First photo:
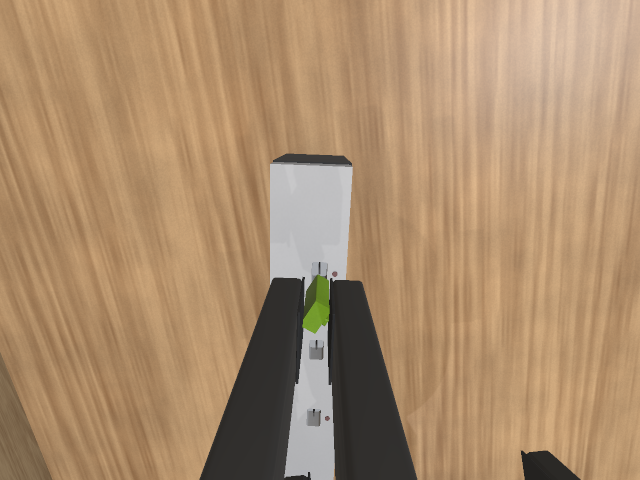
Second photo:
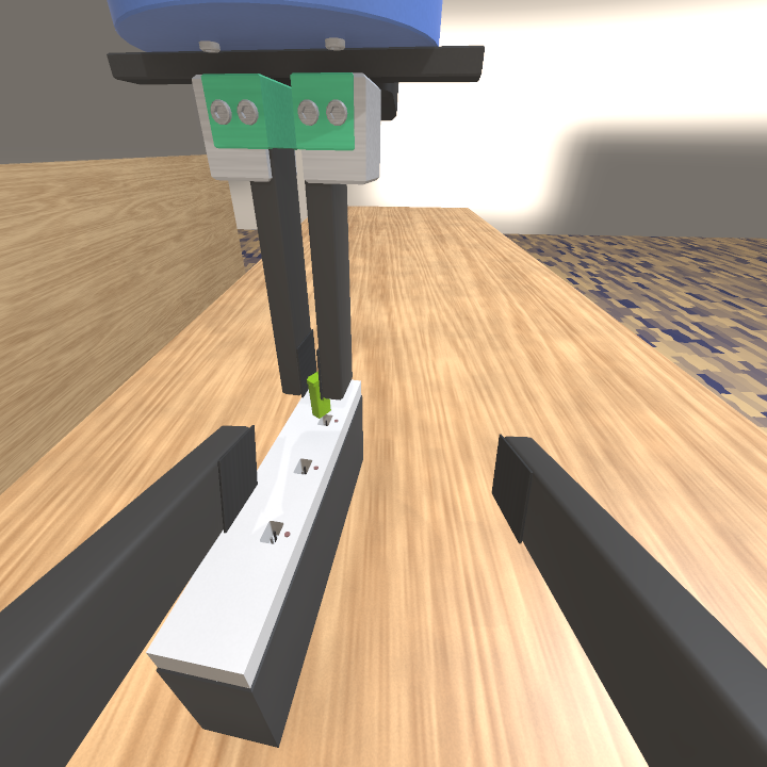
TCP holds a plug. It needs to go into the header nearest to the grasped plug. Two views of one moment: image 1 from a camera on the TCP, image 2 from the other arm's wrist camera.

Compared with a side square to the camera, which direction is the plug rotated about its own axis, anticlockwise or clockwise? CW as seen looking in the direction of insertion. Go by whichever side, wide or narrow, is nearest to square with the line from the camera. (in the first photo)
clockwise
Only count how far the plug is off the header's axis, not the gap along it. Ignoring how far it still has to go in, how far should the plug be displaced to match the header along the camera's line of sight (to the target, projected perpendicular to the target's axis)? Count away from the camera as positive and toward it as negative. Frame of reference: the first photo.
-2.3 mm
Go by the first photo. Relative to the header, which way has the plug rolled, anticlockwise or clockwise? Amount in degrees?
29.0° clockwise
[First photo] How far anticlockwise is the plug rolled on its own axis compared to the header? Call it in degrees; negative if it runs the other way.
-29.0
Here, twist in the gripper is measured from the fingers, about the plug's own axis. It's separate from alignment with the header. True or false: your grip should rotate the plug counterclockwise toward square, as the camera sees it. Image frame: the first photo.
True
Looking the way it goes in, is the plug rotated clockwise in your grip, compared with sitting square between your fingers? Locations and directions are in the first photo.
Yes
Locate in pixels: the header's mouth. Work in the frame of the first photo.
(319, 273)
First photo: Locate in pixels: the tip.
(317, 285)
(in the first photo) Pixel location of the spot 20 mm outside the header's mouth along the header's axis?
(318, 297)
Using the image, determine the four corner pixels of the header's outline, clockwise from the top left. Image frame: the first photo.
(311, 261), (327, 262), (326, 284), (311, 284)
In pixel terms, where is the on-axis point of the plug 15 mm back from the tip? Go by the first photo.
(316, 307)
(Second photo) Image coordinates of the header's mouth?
(325, 419)
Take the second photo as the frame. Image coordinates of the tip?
(321, 413)
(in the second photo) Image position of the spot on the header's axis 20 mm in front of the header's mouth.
(322, 385)
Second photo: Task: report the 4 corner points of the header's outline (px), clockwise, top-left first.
(322, 414), (333, 415), (328, 426), (316, 424)
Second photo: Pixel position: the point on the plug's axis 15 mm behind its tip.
(318, 387)
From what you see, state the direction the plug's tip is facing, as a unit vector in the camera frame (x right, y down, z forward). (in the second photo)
[0.01, 0.81, 0.59]
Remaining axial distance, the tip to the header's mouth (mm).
6.0 mm
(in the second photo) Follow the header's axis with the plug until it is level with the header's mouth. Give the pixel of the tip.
(322, 422)
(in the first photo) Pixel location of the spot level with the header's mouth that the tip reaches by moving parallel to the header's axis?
(317, 279)
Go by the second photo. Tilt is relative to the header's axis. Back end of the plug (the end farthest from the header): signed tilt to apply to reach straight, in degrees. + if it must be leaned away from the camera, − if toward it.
2.2°
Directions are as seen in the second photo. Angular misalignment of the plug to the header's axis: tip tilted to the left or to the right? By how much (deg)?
1.7° right
